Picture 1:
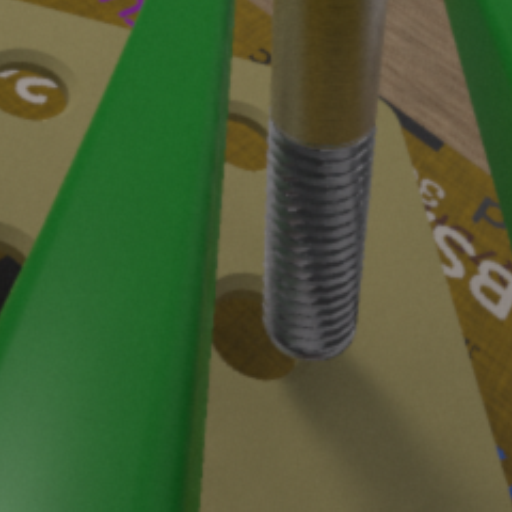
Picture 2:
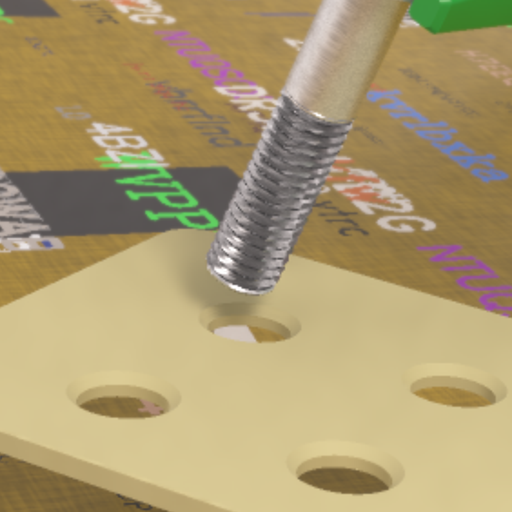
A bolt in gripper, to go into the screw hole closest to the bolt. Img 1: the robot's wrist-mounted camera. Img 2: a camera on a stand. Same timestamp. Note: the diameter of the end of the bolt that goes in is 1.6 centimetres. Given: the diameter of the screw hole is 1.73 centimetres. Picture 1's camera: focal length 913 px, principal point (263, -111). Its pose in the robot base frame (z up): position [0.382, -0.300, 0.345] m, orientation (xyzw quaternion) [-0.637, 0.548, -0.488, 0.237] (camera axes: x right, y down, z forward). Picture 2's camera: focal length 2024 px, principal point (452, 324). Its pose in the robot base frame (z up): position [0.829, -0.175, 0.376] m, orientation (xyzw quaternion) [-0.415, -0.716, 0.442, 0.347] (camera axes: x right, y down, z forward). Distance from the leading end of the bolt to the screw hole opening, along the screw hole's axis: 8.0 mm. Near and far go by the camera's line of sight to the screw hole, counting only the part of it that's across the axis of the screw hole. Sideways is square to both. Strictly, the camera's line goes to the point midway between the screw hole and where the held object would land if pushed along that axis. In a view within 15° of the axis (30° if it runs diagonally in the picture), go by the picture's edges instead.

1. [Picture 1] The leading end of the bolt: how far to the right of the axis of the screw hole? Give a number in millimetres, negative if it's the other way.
6.9
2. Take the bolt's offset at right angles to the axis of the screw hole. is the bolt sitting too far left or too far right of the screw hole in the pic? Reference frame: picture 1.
too far right
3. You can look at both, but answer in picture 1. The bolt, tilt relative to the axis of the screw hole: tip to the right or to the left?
Right
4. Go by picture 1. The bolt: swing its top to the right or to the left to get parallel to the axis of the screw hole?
Right
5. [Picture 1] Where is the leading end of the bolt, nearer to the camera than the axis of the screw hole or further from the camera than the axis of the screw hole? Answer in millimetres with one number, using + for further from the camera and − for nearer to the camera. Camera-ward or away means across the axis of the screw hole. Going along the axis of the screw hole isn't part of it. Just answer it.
-0.6
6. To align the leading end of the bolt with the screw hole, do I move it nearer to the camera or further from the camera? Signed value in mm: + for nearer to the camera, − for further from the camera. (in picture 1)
-0.6
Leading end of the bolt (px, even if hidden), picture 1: (309, 321)
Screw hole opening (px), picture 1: (258, 325)
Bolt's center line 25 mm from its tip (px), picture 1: (316, 209)
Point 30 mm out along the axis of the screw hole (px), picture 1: (326, 204)
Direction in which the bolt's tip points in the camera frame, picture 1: [-0.02, 0.90, 0.44]
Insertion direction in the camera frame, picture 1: [-0.36, 0.84, 0.41]
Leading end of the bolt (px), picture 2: (239, 273)
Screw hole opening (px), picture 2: (250, 322)
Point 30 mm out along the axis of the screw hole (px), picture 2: (263, 184)
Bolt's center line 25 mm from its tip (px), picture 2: (284, 177)
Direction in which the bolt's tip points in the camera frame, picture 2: [-0.41, 0.77, 0.49]
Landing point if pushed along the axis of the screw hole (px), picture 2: (236, 309)
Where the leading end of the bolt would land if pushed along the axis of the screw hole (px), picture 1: (291, 352)
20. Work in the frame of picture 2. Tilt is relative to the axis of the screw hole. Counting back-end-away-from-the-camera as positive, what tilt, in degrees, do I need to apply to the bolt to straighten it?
11 degrees
